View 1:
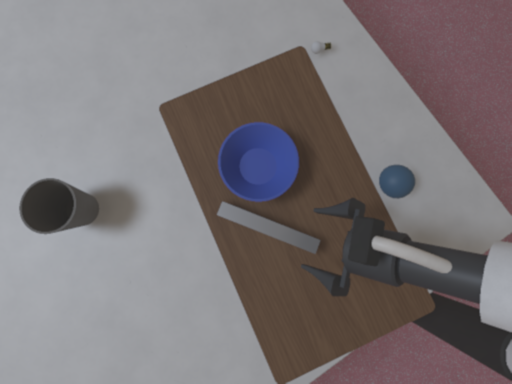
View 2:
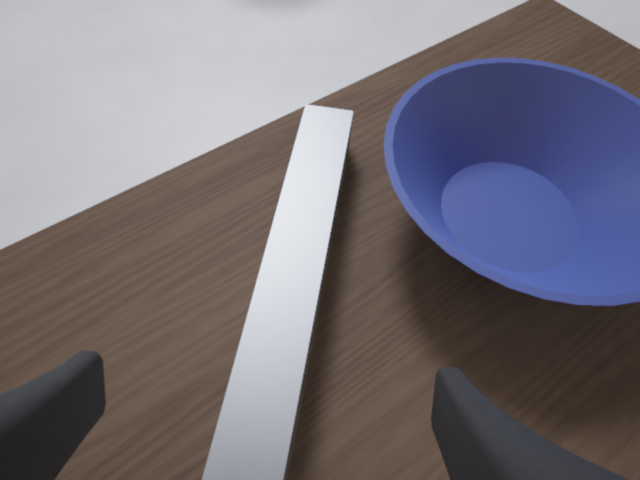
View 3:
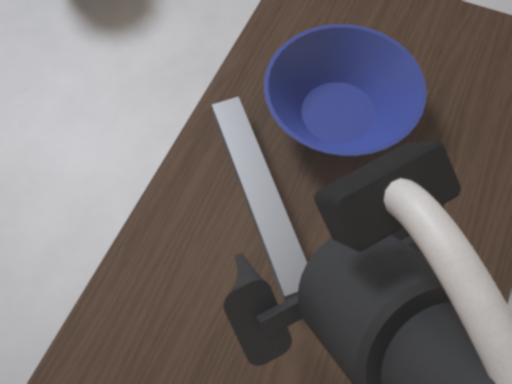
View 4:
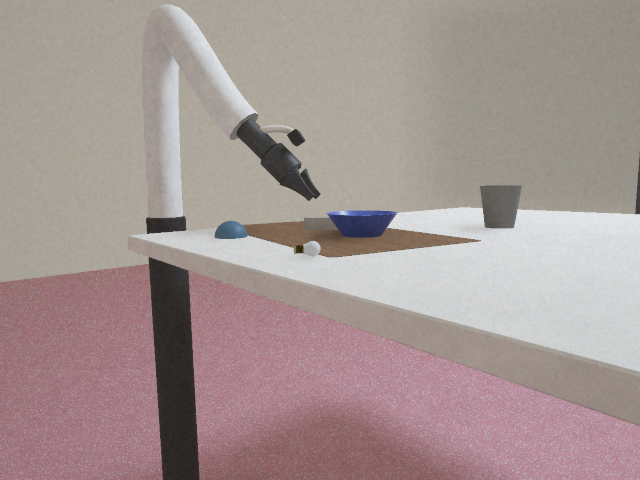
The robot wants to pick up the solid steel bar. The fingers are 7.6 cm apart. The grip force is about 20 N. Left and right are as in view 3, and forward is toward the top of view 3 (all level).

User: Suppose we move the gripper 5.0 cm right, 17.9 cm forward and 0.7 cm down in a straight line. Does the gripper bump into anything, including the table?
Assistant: No.
